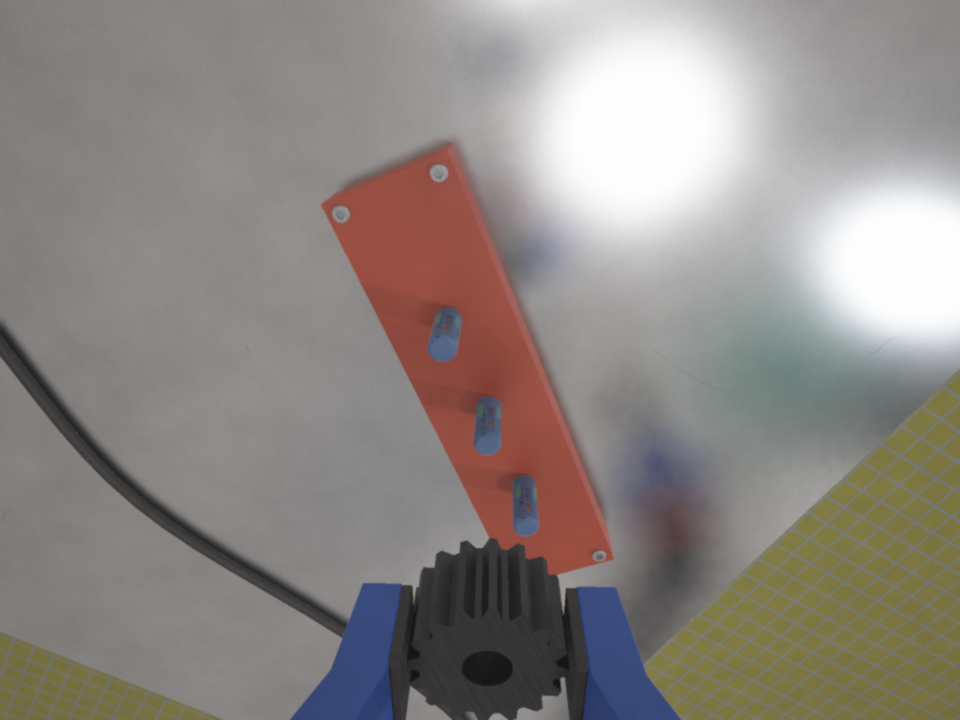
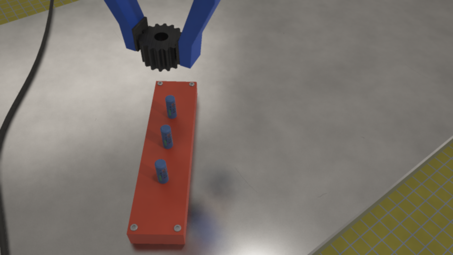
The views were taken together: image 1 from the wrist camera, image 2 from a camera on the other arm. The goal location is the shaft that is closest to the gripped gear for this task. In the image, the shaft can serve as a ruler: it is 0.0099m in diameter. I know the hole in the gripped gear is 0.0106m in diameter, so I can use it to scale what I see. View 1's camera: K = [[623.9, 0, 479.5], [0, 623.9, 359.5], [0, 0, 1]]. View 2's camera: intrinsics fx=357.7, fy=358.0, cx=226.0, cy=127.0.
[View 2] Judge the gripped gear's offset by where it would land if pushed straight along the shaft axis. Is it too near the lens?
No
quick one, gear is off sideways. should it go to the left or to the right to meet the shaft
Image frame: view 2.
to the left
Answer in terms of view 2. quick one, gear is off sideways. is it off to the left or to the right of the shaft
to the right
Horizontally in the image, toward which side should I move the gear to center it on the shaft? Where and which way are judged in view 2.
The left.
